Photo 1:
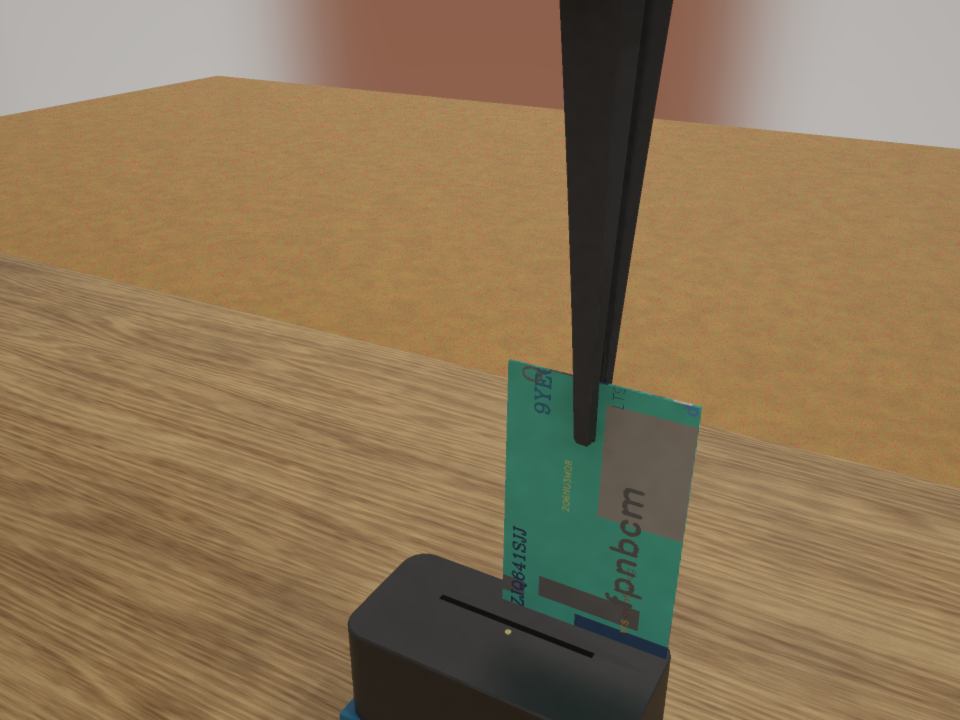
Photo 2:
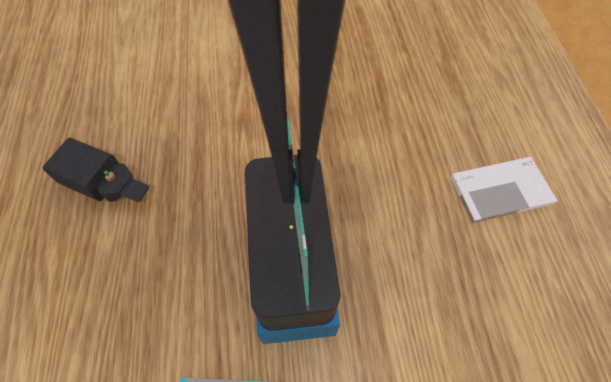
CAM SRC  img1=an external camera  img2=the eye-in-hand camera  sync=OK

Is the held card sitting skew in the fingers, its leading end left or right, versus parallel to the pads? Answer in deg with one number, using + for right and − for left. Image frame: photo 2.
0.7
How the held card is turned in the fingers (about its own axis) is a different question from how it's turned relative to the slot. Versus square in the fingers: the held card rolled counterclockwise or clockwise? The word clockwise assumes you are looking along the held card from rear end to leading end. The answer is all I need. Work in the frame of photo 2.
Counterclockwise
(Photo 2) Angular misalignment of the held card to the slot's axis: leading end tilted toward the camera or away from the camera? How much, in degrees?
Away, 1.0°
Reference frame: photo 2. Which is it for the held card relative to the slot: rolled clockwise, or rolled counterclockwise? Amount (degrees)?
Counterclockwise, 1.1°
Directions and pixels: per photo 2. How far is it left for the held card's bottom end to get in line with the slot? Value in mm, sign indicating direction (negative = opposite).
1.1
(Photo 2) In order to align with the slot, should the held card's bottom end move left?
Yes
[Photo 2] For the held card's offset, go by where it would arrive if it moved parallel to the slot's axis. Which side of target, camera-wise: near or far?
Near.
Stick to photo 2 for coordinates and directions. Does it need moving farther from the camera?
Yes.
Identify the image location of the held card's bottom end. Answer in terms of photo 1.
(581, 627)
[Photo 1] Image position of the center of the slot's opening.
(513, 624)
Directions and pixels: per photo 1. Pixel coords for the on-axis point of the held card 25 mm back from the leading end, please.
(586, 563)
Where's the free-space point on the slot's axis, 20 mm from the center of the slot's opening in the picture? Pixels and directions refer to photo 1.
(514, 576)
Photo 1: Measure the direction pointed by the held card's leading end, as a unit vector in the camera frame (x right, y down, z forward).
[-0.01, 0.89, 0.46]
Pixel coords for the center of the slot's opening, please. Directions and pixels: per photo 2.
(298, 226)
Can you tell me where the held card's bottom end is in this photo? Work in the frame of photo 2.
(301, 259)
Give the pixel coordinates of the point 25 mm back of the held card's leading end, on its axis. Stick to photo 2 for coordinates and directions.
(300, 243)
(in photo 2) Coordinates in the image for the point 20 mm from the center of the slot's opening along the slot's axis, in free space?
(297, 211)
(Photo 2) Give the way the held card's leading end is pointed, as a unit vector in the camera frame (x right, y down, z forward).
[0.01, 0.46, 0.89]
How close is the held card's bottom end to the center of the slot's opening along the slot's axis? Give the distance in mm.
10.1 mm
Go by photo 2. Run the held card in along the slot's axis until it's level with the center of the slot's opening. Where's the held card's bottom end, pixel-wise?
(301, 265)
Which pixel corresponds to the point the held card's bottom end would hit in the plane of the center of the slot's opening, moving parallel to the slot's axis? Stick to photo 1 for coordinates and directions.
(579, 651)
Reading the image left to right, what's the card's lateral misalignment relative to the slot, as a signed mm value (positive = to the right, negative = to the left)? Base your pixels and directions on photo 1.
+21.2 mm
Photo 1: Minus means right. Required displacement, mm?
21.2 mm
